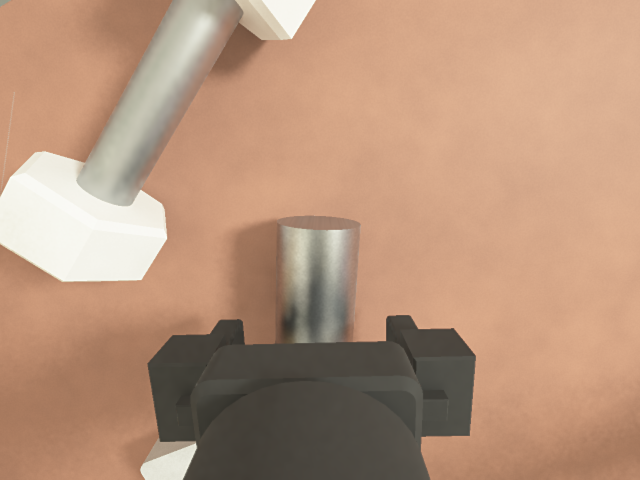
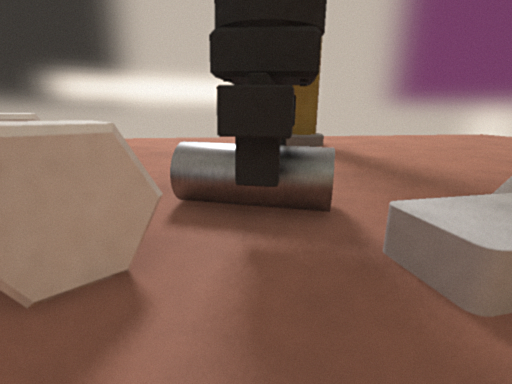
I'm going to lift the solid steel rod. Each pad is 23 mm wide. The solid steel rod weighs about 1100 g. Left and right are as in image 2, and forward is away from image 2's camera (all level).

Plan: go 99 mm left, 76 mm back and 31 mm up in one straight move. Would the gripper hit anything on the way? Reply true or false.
true
